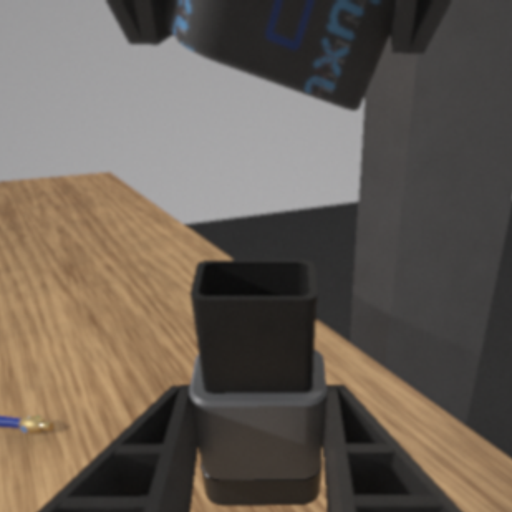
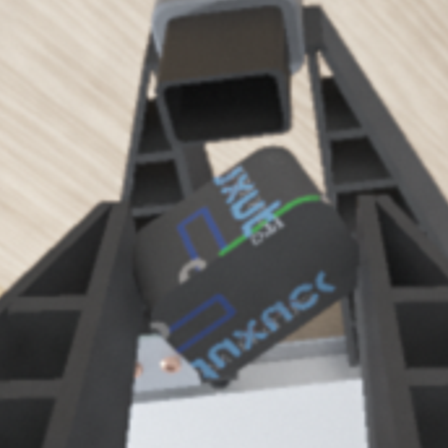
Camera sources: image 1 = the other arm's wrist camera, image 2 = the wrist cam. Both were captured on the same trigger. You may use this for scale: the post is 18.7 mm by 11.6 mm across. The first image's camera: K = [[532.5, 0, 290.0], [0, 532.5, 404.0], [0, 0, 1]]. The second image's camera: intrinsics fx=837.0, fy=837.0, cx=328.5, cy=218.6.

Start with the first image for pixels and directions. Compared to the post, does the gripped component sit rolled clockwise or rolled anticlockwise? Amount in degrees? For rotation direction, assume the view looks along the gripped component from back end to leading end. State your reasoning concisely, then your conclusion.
Across its leading end, its midline runs from [168, 31] to [342, 96]
Matched to the post, that would run from [167, 25] to [350, 105]
So it's rolled about 20° anticlockwise
Answer: Anticlockwise, 20°
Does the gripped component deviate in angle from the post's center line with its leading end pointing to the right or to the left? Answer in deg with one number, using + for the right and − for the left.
-21
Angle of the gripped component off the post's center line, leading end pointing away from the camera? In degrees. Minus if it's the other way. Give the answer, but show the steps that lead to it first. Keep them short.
If it were straight, the gripped component would be seen about 79° from end-on
It's seen about 82° from end-on
Its back end leans 82 - 79 = 3° further from the camera, so its leading end points nearer to the camera
Answer: -3
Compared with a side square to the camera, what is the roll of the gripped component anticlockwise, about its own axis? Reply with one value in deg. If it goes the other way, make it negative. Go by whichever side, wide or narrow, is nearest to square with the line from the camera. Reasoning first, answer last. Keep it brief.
Across its leading end, its midline runs from [168, 31] to [342, 96]
Square to the camera, that would run from [168, 24] to [350, 105]
So it's rolled about 21° anticlockwise
Answer: 21
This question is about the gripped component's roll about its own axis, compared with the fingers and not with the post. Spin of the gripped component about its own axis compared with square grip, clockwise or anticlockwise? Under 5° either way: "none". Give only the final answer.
Anticlockwise
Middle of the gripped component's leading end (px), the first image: [263, 66]
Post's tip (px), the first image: [254, 278]
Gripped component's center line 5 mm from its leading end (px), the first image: [277, 18]
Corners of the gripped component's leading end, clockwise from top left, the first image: [156, 14], [320, 78], [368, 118], [183, 51]
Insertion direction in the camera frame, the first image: [-0.01, 0.73, 0.69]
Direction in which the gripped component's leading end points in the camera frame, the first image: [-0.36, 0.72, 0.60]
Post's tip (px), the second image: [224, 109]
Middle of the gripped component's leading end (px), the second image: [230, 231]
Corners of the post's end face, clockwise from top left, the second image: [151, 83], [283, 66], [294, 133], [170, 148]
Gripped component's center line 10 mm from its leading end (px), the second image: [258, 281]
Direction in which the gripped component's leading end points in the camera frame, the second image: [-0.39, -0.54, 0.74]
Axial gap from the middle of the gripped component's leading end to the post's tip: 27.5 mm
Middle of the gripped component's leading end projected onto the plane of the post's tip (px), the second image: [237, 100]
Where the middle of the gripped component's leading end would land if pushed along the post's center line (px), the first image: [268, 274]
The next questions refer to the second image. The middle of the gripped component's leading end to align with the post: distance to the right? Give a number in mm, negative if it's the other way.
-1.7
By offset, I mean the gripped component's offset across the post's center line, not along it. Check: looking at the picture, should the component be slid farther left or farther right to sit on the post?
Farther left
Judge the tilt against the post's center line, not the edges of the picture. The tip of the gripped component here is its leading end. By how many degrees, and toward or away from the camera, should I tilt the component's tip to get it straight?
8 degrees, toward the camera.
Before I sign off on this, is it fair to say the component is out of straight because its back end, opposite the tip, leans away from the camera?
No
